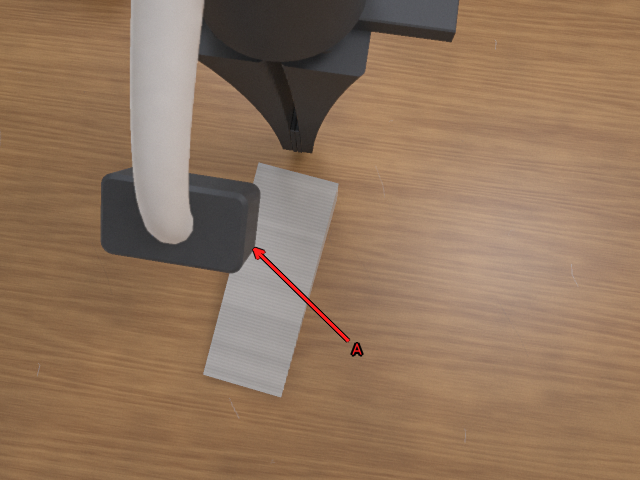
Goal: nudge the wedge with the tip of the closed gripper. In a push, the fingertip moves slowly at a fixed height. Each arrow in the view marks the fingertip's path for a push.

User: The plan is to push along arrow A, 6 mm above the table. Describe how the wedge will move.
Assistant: It slides, and turns clockwise by about 25° (seen from above).
